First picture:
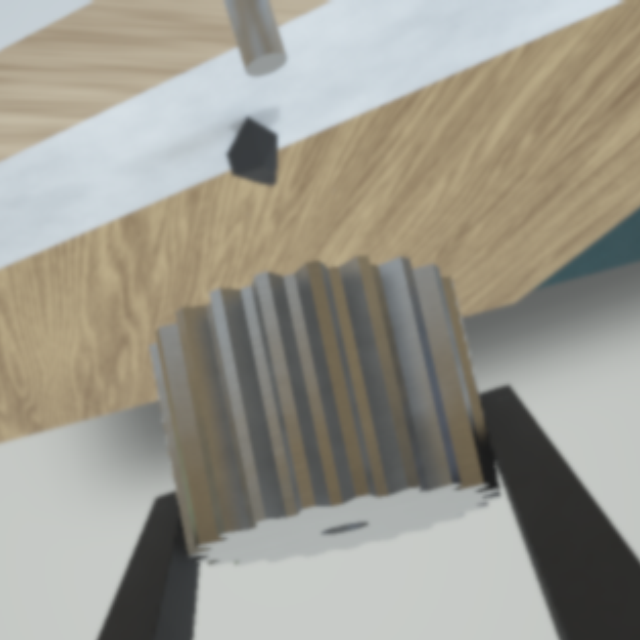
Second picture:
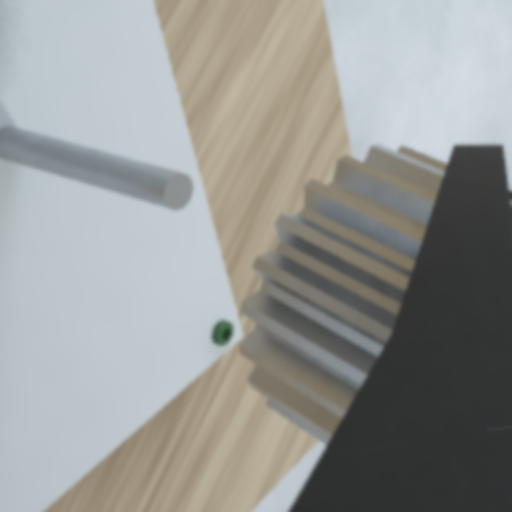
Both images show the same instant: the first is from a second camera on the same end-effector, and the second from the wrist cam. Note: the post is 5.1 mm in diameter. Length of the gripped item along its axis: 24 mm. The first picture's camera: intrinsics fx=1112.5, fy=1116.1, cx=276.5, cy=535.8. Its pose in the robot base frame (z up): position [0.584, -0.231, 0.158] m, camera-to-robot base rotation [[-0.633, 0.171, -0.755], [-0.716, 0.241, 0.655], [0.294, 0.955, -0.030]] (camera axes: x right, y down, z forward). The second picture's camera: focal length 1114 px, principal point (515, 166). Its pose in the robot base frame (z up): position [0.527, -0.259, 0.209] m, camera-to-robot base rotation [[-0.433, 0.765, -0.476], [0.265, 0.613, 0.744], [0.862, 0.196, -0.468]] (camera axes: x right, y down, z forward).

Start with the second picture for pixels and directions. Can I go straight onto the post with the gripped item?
Not yet. Tilt the gripped item's tail end 8.2 degrees up in the image and 4.4 degrees away from the camera, pivoting on its leading end. Move the gripped item 4.6 mm up in the image and 1.9 mm towards the camera. Then push it straight on.
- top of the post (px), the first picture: (266, 65)
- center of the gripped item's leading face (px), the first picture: (301, 324)
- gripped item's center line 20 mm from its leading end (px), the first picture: (337, 493)
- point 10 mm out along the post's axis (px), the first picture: (292, 147)
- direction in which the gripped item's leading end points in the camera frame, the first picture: [-0.19, -0.97, 0.16]
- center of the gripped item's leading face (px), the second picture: (355, 282)
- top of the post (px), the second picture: (179, 191)
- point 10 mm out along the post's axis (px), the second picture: (235, 207)
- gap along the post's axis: 29.8 mm
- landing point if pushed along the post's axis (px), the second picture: (177, 227)
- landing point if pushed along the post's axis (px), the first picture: (225, 76)
